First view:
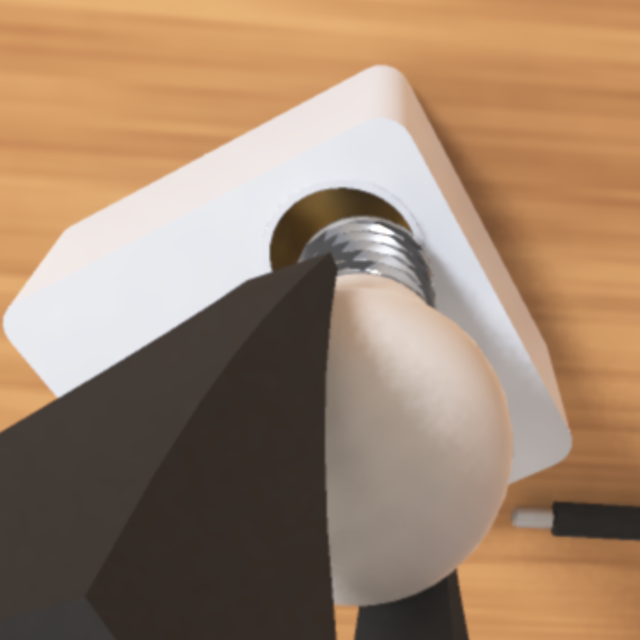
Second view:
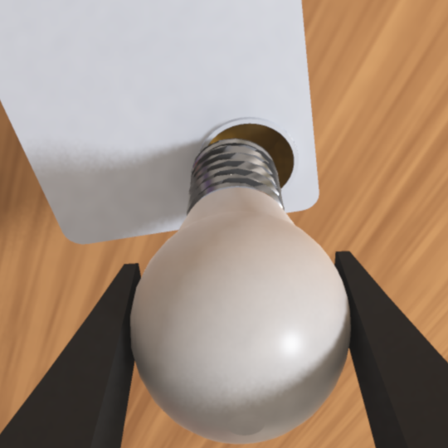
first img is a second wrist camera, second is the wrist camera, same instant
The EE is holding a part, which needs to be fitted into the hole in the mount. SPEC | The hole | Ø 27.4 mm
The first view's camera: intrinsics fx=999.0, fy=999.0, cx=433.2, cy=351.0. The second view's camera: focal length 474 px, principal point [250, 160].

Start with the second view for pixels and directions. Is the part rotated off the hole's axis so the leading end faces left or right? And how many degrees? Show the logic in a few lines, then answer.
Leading end at [233, 173]
50 mm back along its center line: [240, 303]
If it were straight, that would be at [240, 303]
The difference has a component of 0.5 px left
At about 4.78 px/mm, that's 0.5 / 4.78 = 0.1 mm
Its tail end leans asin(0.1 / 50) = 0° that way
=> 0 degrees
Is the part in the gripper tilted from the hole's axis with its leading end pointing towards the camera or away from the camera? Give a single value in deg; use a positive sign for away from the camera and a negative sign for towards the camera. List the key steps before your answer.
If it were straight, the part would be seen about 33° from end-on
It's seen about 33° from end-on
Its tail end leans 33 - 33 = 0°
=> 0
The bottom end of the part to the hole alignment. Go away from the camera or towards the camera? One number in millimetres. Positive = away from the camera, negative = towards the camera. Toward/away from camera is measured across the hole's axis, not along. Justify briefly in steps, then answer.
The second view: leading end at [233, 173], hole at [248, 164]
The first view: leading end at [364, 276], hole at [343, 257]
Let g be the gap along the axis, d the offset away from the second view's camera, and s the offset to the right in the second view
s ≈ -4.6 mm
In the second view it looks 2.3 mm out along the axis: 0.53 g + 0.85 d + 0.03 s = 2.3
In the first view it looks 3.1 mm out along the axis: 0.41 g - 0.45 d - 0.79 s = 3.1
Solving: g = 1.1 mm, d = 2.2 mm
=> -2.2
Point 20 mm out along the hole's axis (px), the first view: [338, 307]
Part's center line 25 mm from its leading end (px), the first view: [361, 342]
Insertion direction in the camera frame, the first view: [-0.04, -0.50, 0.87]
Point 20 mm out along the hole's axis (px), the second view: [252, 204]
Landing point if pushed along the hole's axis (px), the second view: [233, 171]
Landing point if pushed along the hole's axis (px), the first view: [364, 274]
